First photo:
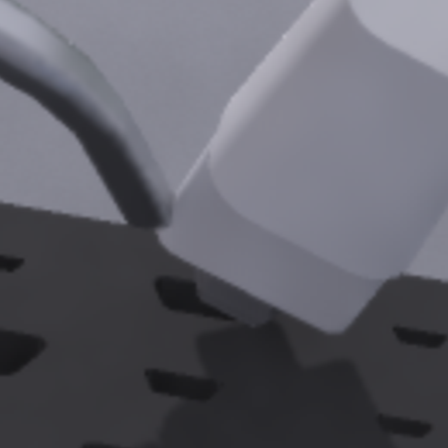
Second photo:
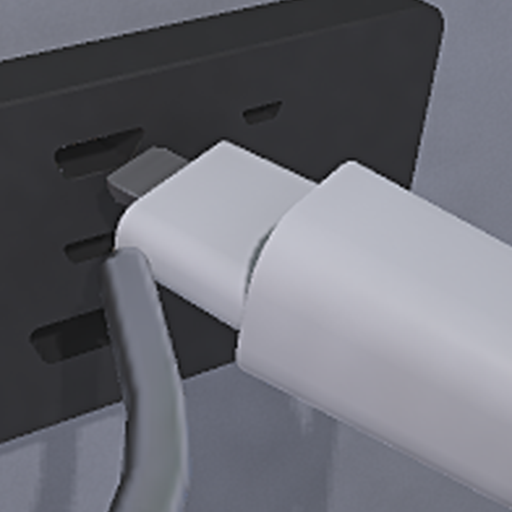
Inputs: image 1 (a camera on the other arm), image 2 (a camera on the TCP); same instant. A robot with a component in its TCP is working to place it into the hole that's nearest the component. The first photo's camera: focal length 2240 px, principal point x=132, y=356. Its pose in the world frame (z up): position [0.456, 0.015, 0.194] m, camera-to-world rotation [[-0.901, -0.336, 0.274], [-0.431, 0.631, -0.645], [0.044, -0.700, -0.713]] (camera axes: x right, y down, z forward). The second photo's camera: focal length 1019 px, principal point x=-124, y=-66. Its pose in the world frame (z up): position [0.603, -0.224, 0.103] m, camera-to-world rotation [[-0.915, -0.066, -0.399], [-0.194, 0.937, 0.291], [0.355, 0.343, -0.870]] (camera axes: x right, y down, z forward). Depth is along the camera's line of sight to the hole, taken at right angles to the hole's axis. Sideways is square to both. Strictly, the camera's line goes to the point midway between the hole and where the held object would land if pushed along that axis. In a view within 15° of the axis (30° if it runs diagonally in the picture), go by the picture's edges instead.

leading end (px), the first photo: x=230, y=304
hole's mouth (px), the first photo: x=205, y=299
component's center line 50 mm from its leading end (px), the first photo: x=440, y=16
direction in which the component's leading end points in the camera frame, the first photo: [-0.39, 0.56, 0.73]
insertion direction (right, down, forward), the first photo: [-0.04, 0.70, 0.71]
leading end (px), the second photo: x=128, y=172
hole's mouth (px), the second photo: x=99, y=155
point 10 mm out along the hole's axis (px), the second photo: x=145, y=200
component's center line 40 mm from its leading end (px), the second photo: x=460, y=349
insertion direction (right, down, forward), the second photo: [-0.35, -0.34, 0.87]
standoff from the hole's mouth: 2.0 mm
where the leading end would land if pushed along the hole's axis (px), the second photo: x=119, y=163
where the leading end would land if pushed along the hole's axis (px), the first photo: x=229, y=316
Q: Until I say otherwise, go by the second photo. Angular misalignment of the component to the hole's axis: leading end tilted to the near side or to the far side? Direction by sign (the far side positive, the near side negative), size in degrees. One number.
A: -16
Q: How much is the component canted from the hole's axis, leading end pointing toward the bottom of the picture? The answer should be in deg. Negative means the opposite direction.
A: +15
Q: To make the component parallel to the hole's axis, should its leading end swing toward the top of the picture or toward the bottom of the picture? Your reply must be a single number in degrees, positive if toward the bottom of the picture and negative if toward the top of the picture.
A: -15
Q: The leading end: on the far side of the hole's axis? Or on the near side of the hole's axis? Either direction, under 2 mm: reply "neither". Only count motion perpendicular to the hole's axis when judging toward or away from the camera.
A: far side
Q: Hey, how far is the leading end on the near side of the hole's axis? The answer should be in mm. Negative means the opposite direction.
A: -3.7
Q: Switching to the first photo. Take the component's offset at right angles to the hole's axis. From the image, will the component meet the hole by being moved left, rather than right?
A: Yes
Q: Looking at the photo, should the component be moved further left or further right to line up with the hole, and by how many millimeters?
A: Further left, 2.9 mm
